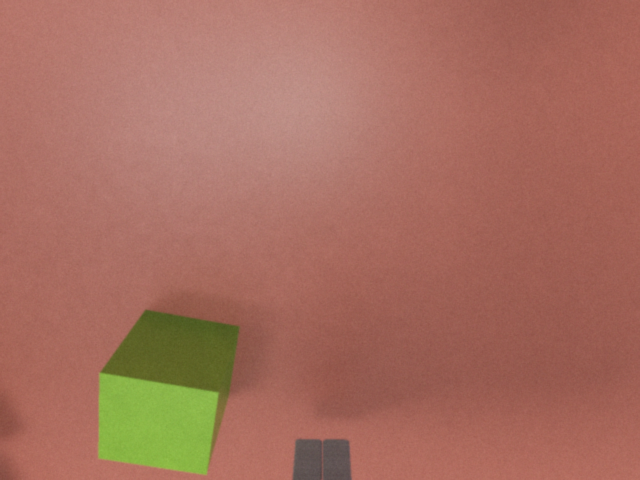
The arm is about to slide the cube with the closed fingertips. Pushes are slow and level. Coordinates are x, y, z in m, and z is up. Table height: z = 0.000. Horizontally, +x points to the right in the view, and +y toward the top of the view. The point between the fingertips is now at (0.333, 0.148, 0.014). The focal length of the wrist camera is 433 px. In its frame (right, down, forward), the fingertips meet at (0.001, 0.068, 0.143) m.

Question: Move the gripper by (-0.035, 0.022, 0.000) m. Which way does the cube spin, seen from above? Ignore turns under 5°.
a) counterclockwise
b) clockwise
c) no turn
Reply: c

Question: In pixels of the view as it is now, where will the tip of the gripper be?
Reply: (211, 395)

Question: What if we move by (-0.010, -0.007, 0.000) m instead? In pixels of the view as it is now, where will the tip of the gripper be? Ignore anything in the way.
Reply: (291, 462)
